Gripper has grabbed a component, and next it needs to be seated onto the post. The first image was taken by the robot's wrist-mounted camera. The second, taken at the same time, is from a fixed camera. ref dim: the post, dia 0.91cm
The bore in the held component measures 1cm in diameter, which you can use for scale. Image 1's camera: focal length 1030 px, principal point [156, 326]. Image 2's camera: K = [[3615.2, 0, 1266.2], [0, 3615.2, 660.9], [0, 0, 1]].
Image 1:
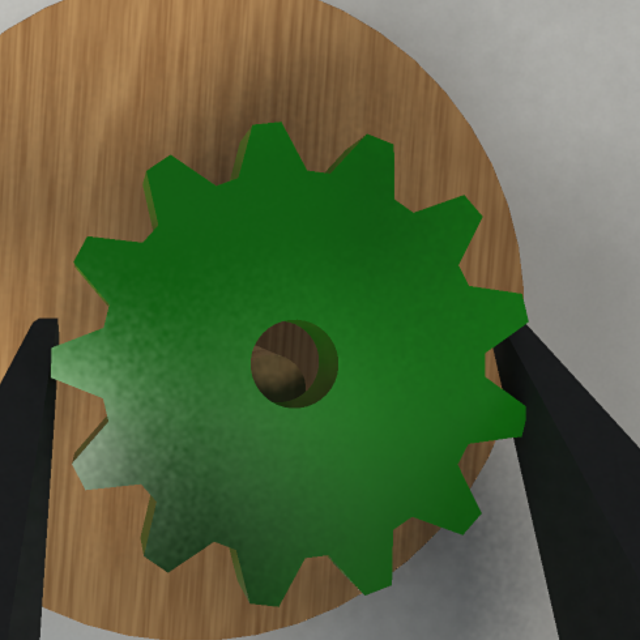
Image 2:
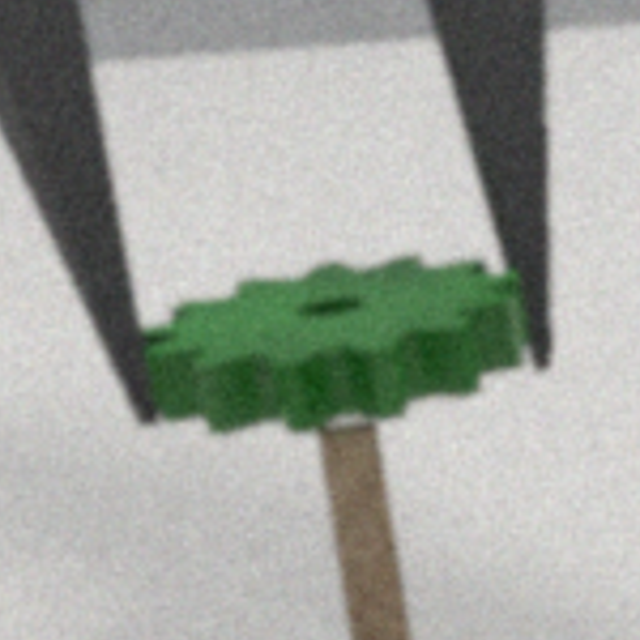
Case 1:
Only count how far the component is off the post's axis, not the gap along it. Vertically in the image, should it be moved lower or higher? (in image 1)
Lower
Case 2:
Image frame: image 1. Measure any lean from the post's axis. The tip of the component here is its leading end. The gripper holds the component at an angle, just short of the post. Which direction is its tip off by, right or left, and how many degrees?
Left, 1.7 degrees
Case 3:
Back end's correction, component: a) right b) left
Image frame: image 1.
b
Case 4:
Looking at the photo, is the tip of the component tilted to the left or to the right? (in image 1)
To the left.
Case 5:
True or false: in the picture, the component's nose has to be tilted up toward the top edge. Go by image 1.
True
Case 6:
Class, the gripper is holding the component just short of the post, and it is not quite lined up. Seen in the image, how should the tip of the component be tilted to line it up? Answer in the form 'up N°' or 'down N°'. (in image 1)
up 2.2°
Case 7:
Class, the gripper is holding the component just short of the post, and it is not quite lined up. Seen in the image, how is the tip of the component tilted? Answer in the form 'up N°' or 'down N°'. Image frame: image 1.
down 2.2°
